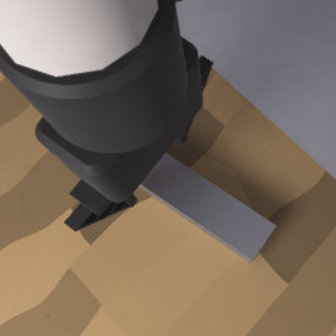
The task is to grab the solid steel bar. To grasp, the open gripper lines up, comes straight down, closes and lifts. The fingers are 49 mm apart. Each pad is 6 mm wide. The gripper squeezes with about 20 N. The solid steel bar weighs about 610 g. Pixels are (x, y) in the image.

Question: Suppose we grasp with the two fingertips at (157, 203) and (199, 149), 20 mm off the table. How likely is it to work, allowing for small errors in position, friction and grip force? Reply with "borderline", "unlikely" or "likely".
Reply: borderline
